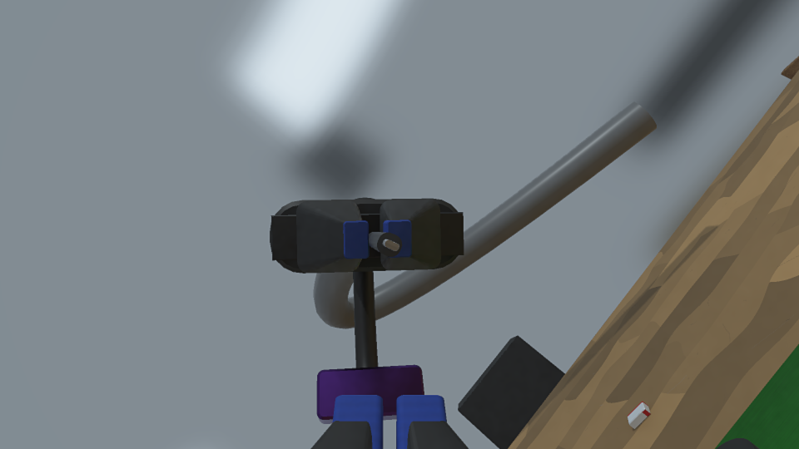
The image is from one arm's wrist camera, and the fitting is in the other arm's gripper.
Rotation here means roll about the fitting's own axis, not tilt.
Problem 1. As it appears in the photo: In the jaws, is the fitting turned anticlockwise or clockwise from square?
clockwise
